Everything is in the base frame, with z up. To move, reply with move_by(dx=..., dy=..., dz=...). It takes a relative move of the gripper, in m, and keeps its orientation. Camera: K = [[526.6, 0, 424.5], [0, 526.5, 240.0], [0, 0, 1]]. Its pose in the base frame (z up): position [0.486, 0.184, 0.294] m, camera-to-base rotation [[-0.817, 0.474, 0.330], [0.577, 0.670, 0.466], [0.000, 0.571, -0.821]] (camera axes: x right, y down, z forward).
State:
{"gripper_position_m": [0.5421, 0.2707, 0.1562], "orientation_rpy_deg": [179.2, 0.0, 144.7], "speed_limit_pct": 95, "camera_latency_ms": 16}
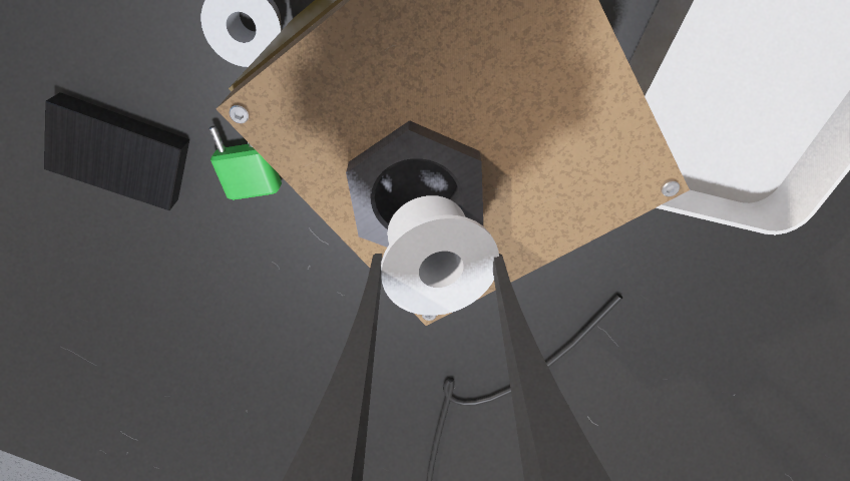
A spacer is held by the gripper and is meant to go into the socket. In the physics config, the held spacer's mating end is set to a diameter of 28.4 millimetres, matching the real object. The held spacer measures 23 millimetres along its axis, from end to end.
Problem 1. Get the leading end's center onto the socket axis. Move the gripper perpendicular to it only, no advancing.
move_by(dx=-0.0032, dy=-0.0108, dz=0.0000)
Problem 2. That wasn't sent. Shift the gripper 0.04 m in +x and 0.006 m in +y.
move_by(dx=0.0400, dy=0.0060, dz=0.0000)
